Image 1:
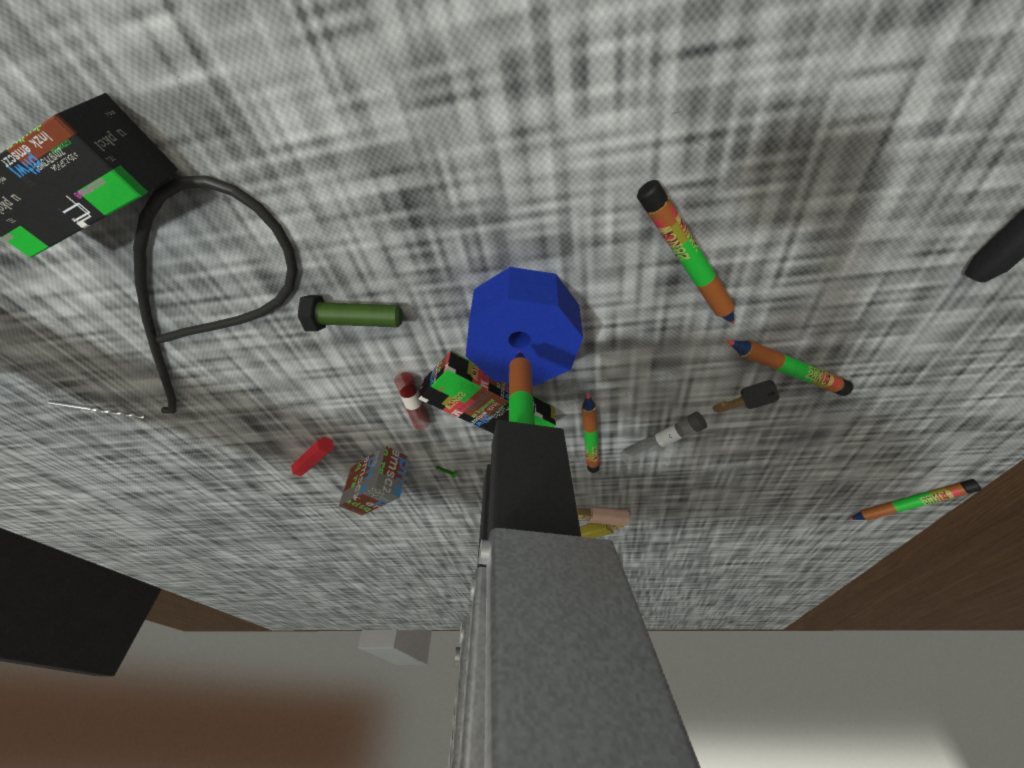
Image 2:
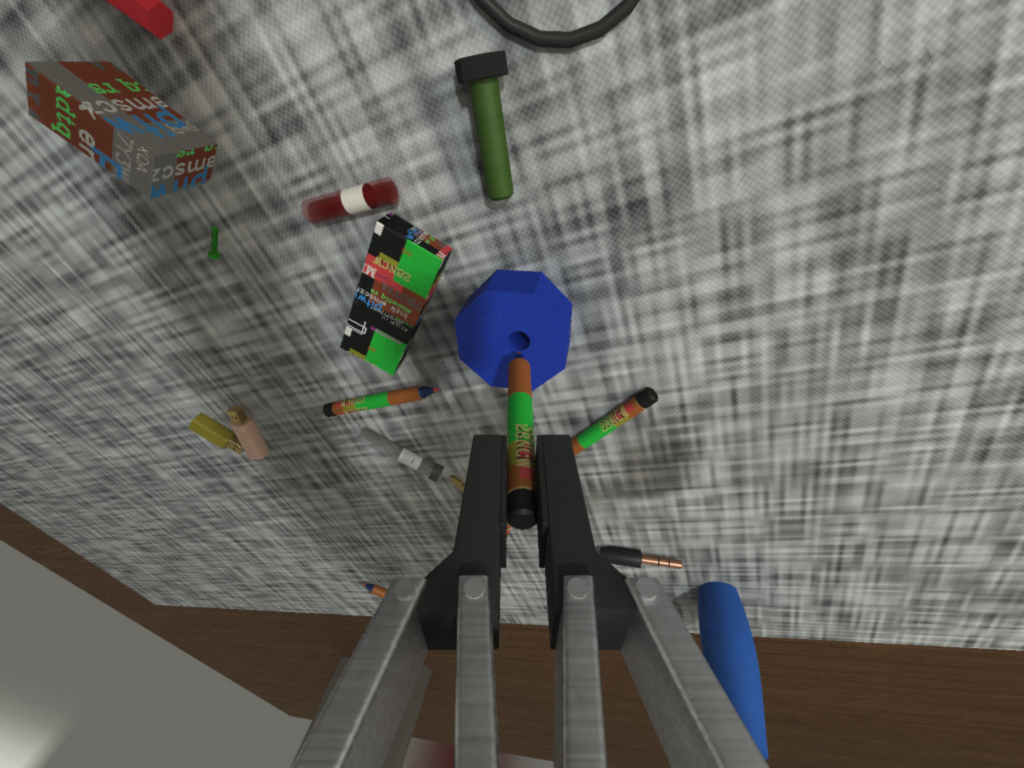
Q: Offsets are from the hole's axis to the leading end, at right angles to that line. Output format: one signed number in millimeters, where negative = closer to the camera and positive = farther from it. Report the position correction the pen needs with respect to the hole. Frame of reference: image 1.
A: 1.7
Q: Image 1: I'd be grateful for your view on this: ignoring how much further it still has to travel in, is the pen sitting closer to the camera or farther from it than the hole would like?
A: closer
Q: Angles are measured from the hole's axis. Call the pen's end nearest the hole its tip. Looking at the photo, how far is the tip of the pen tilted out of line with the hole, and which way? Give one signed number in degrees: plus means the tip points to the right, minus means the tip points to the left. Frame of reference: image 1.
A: -2°
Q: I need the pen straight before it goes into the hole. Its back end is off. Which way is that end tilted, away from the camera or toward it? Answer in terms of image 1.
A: Toward the camera.
